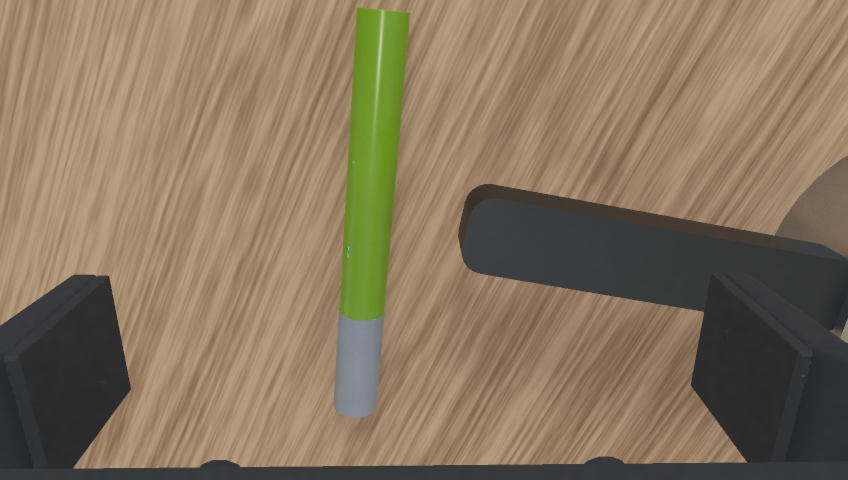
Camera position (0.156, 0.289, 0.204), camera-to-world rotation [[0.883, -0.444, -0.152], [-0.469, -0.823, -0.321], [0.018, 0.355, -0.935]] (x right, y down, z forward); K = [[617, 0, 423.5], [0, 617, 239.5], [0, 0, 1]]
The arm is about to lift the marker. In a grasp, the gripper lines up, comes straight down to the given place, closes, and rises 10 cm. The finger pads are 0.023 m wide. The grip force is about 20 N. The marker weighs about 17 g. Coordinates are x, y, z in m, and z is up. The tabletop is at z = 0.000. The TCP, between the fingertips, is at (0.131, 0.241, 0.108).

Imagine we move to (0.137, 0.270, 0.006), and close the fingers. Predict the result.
It's held firmly, and lifts cleanly.

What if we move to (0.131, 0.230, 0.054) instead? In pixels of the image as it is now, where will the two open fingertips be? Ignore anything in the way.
(240, 265) and (626, 264)

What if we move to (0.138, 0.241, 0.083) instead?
(201, 260) and (680, 258)

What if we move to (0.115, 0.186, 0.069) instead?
(268, 447) and (647, 444)

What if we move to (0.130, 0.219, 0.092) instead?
(216, 376) and (695, 373)
